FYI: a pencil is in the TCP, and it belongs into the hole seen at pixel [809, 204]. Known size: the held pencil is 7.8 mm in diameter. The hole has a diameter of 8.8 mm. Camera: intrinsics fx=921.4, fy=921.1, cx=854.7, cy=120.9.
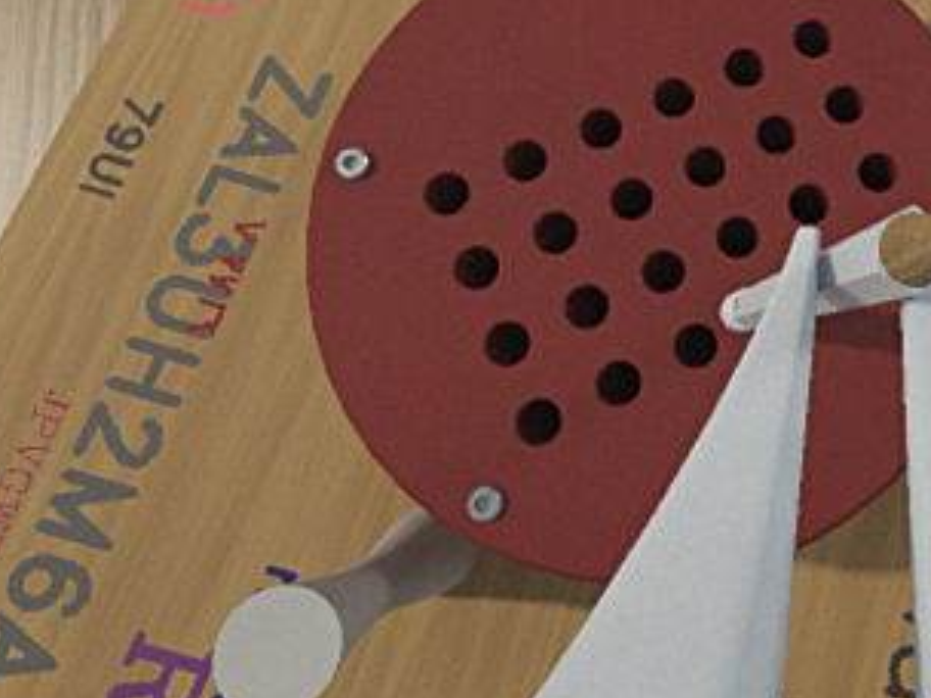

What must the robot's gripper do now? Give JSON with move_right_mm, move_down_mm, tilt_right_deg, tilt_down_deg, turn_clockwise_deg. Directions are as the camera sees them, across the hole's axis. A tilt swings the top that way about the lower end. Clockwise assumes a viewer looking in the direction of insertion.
{"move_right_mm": 14.0, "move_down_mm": -22.6, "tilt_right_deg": -8, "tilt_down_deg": 1, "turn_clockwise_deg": 0}
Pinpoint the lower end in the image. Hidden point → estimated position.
(740, 312)
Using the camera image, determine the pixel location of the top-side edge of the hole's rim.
(809, 183)
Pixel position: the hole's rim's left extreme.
(788, 203)
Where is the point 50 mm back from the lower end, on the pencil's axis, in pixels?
(784, 296)
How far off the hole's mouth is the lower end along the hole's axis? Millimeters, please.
Hard to tell from nearly end-on: probably 0 to 5 mm. A side view would settle it.
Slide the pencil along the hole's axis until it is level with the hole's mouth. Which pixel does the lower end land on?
(740, 312)
